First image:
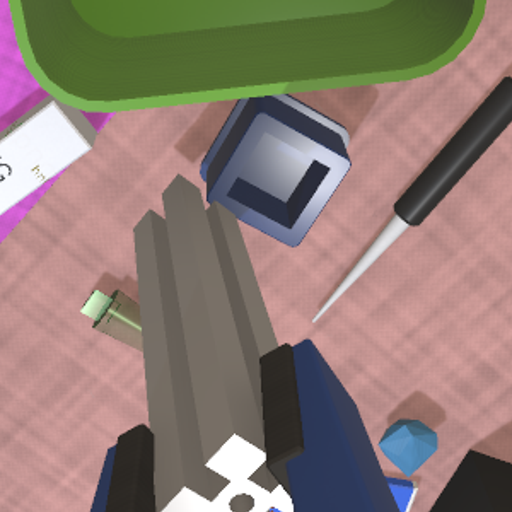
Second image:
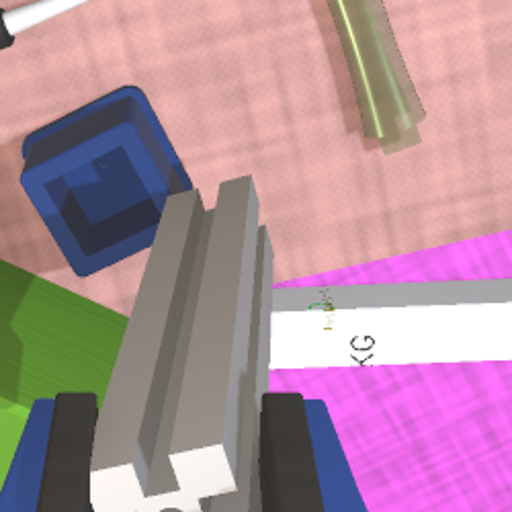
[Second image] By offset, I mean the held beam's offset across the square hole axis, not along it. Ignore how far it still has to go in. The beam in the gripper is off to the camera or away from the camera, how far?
Away from the camera, 4.3 mm.
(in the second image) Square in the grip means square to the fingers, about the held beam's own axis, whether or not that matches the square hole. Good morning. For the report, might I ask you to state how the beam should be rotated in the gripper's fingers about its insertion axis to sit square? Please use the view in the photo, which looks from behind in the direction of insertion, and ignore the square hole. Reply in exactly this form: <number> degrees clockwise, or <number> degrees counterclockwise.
17 degrees clockwise
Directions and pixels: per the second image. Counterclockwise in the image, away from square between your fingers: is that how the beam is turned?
Yes
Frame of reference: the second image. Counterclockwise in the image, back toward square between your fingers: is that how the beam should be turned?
No
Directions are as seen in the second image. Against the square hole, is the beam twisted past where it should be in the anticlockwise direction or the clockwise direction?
clockwise
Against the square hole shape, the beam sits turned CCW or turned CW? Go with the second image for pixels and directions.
CW
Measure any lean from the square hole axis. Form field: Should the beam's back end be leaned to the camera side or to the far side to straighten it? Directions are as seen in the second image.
The back end should be leaned 3° to the far side.
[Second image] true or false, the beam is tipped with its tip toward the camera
false
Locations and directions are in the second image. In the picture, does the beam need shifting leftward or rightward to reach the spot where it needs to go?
It needs shifting leftward.
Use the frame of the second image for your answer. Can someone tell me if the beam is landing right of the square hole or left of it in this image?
It's landing right of it.
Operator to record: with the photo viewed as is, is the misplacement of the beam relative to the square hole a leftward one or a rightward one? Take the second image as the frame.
Rightward
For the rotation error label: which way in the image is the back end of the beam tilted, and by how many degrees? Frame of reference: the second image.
Left, 5°
